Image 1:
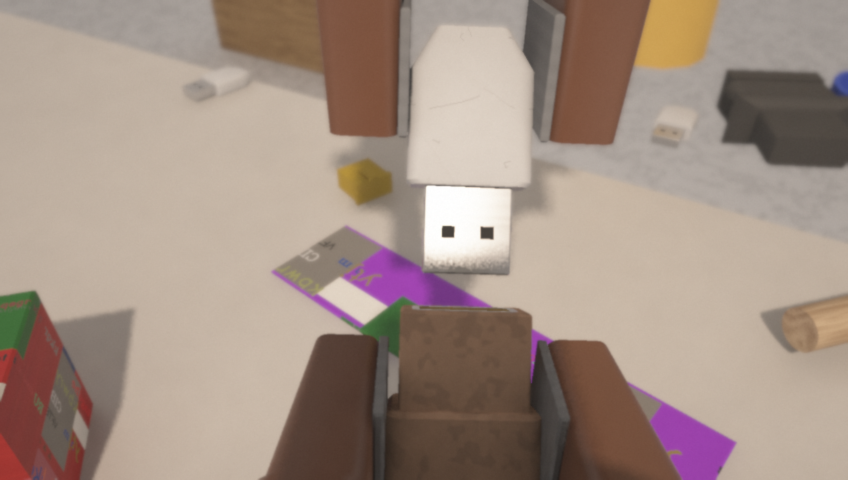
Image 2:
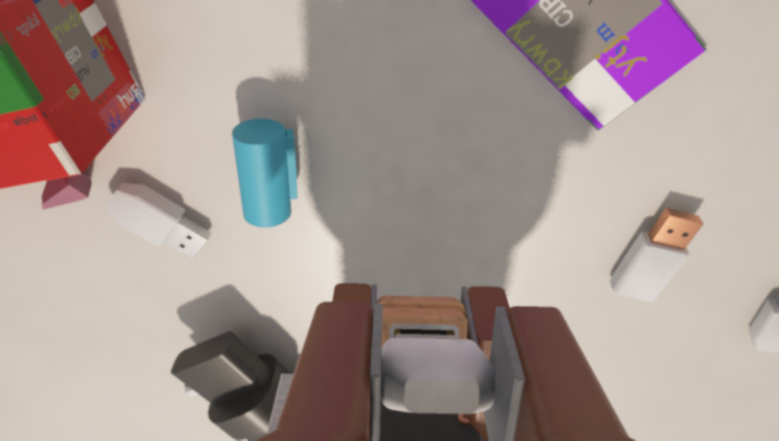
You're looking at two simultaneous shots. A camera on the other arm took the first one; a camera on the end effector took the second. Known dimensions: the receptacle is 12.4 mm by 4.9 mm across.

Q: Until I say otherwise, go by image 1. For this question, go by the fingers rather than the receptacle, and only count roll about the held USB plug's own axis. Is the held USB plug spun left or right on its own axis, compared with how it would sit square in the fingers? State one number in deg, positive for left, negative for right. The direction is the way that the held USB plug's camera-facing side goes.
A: 0.0

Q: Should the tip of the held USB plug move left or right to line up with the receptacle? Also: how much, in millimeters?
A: 0.0 mm

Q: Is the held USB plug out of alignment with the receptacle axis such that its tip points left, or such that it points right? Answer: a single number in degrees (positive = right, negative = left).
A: -0.2

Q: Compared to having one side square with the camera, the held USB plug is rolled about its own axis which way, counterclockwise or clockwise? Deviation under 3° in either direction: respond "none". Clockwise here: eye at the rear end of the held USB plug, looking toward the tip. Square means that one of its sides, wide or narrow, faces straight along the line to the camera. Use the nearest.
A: Counterclockwise
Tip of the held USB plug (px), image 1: (464, 273)
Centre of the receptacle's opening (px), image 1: (463, 308)
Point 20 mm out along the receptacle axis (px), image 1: (467, 165)
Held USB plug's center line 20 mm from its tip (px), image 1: (469, 130)
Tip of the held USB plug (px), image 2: (425, 346)
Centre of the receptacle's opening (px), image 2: (424, 341)
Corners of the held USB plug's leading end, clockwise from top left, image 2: (395, 333), (456, 335), (455, 358), (394, 356)
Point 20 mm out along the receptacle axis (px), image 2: (431, 363)
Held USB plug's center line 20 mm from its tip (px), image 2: (433, 371)
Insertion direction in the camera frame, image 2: [0.00, 0.01, 1.00]
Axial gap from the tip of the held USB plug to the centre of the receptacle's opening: 4.9 mm
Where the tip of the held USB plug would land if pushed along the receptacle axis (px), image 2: (424, 341)
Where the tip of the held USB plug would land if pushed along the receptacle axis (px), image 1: (463, 308)
